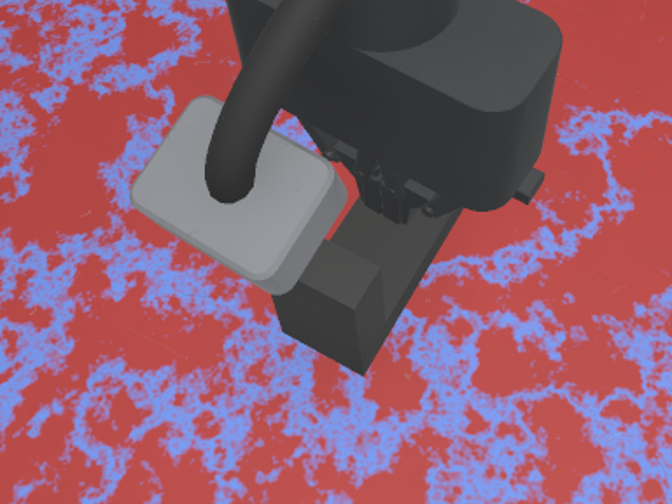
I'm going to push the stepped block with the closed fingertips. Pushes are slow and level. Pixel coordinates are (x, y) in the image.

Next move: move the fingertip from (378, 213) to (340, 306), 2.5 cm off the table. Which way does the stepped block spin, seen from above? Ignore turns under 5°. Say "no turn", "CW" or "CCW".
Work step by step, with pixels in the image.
In the image, it goes mostly down.
The center of mass is at (357, 271). Projected to the push's height, it's at (357, 266).
The push's line passes through the center of mass.
Pushing down, through the center of mass, slides it with almost no turn.
Answer: no turn
